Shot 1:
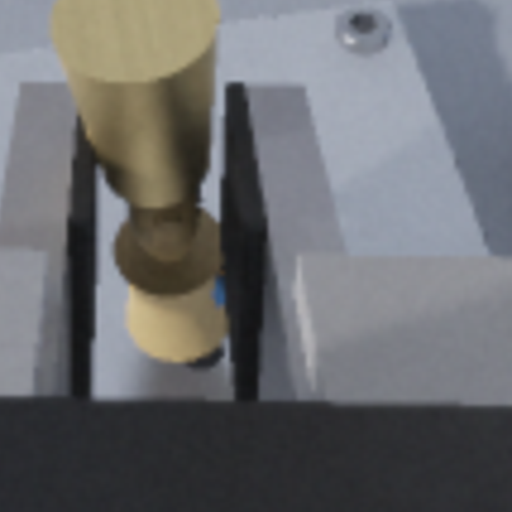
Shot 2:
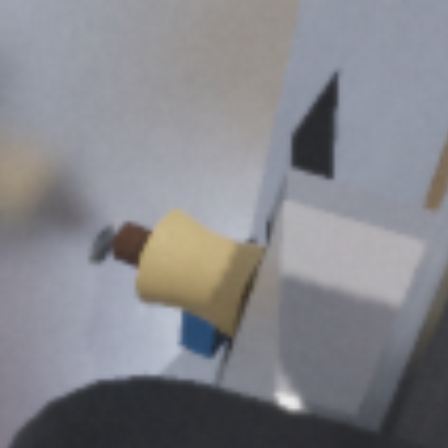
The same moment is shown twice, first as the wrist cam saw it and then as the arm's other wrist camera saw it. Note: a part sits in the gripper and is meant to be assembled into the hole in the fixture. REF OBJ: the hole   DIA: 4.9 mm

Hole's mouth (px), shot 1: (201, 347)
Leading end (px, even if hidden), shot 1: (183, 339)
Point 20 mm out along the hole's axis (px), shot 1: (200, 234)
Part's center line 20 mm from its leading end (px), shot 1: (166, 227)
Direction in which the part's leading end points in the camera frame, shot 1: [0.13, 0.68, 0.72]
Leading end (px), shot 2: (121, 240)
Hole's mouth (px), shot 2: (102, 246)
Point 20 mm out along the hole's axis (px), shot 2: (263, 321)
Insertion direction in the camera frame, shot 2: [-0.88, -0.37, 0.31]
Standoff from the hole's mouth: 2.2 mm
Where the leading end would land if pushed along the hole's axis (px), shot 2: (104, 232)
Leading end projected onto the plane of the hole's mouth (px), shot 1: (183, 350)

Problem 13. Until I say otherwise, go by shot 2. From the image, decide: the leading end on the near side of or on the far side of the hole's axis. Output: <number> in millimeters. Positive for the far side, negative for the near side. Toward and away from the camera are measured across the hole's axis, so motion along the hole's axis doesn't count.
-1.2

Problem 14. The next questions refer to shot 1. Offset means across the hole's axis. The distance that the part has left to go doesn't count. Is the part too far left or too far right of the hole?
left

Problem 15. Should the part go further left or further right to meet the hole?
right

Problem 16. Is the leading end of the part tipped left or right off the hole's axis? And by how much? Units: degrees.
3.6° right

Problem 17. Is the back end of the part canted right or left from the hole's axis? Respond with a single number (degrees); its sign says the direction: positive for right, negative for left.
-3.6
